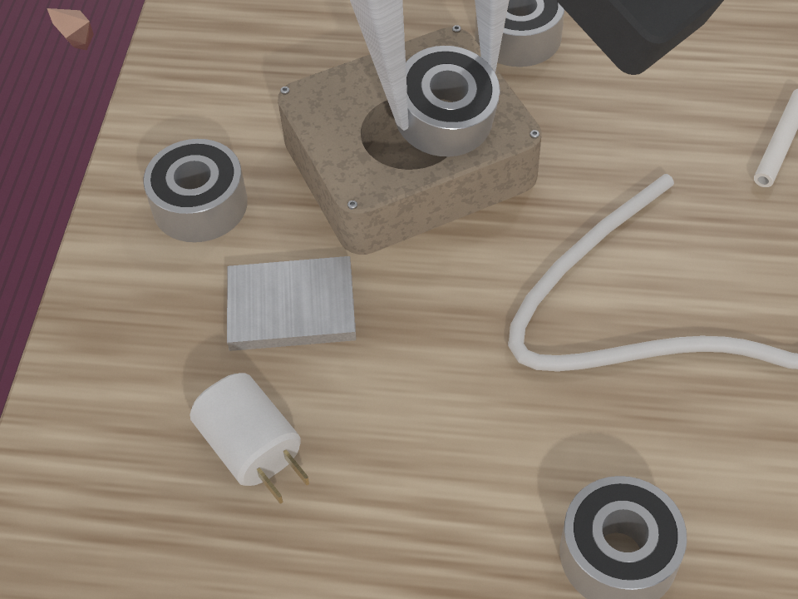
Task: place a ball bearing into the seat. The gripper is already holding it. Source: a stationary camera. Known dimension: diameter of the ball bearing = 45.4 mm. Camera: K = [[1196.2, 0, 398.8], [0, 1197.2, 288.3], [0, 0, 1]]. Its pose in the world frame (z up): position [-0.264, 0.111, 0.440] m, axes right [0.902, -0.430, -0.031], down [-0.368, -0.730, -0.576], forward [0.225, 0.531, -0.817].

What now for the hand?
Swing the ball bearing's top 7 deg left and 8 deg away from the camera, pivoting on its lower end. Shift the ball bearing 15.2 mm left and 3.1 mm towards the camera. Then guide it straight in.
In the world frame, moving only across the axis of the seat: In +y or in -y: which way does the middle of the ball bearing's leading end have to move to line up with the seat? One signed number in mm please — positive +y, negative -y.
+3.8
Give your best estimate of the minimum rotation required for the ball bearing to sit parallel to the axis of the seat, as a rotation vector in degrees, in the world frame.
[-10, -3, 0]
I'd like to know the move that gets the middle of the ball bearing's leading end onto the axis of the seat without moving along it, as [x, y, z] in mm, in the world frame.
[-15.1, 3.8, 0.0]
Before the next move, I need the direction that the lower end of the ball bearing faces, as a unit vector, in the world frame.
[-0.04, 0.18, -0.98]
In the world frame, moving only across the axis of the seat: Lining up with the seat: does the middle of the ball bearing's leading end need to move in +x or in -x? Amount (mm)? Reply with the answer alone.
-x, 15.1 mm
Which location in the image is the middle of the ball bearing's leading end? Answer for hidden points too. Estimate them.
(443, 114)
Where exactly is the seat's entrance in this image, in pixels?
(410, 131)
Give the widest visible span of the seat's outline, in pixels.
100 px
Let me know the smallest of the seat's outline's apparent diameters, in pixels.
74 px
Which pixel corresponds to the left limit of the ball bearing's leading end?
(394, 112)
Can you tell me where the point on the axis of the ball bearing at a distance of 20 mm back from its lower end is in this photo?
(448, 88)
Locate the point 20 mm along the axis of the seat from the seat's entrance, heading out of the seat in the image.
(409, 100)
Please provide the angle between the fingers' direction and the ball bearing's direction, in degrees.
16 deg
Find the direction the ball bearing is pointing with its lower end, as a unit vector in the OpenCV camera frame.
[-0.08, 0.45, 0.89]
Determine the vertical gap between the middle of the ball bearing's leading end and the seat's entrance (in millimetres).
7.3 mm
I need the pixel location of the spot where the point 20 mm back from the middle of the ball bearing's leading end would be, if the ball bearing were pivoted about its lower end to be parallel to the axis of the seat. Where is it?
(443, 83)
